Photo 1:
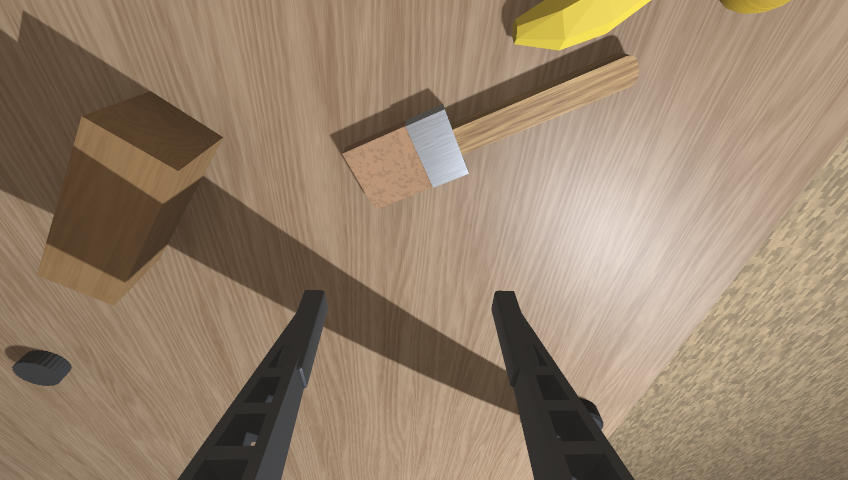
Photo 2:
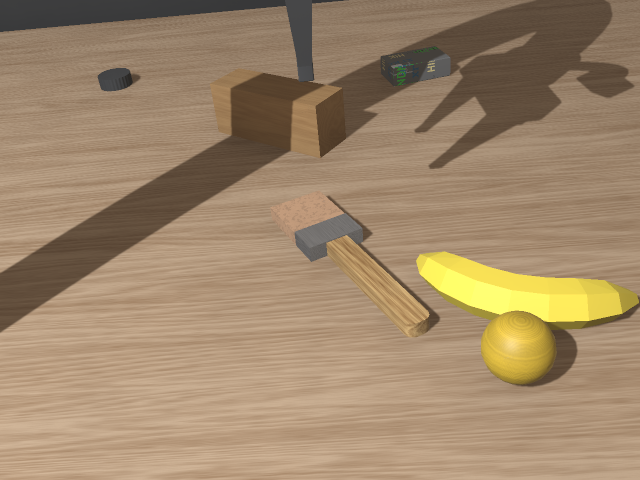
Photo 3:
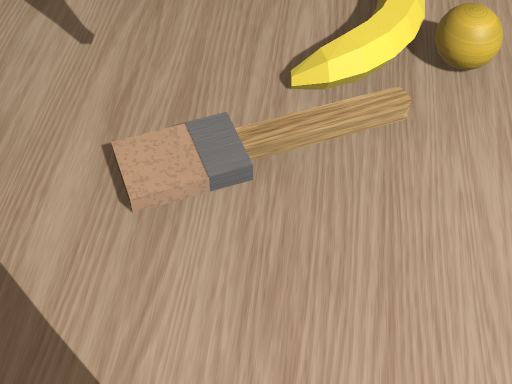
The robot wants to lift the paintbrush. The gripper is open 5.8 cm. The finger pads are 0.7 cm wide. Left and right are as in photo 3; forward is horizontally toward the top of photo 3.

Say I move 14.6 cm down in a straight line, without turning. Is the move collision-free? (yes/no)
no
